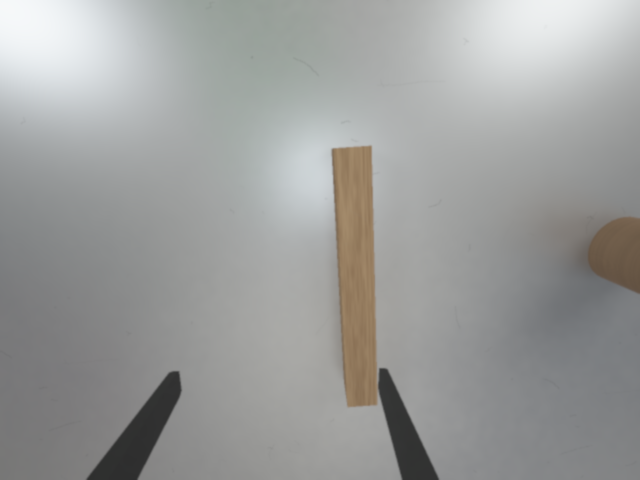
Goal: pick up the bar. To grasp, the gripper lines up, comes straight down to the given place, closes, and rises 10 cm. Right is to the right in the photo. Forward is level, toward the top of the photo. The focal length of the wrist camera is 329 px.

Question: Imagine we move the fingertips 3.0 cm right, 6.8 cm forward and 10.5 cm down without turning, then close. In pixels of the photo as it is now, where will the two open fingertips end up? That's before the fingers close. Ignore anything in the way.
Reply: (292, 151) and (400, 152)

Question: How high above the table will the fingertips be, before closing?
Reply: 0.5 cm

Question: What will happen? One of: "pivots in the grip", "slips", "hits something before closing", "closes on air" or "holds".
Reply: holds
